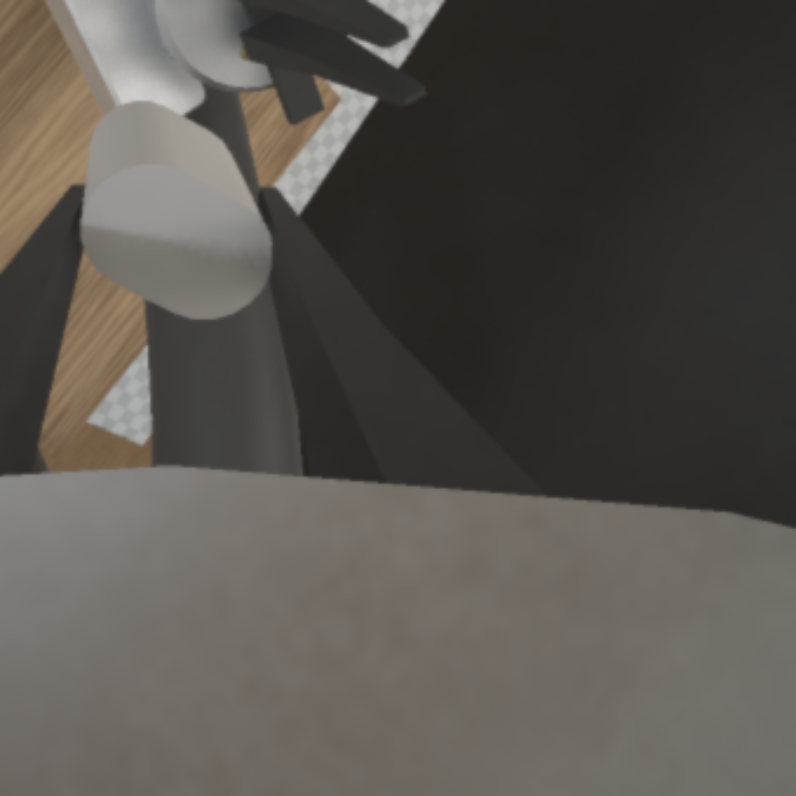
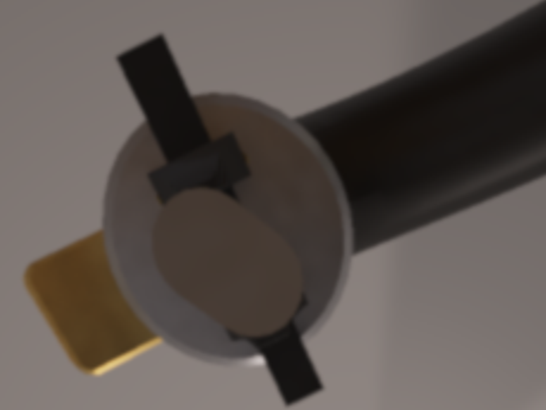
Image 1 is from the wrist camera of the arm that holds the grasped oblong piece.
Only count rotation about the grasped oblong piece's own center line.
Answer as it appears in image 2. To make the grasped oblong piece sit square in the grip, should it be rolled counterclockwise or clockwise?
clockwise

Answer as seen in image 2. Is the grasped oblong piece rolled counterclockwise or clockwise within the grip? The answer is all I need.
counterclockwise

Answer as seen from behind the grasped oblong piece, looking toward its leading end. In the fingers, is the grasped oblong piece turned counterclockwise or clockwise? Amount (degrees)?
clockwise, 30 deg

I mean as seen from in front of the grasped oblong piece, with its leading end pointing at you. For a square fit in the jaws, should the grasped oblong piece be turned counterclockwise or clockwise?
clockwise
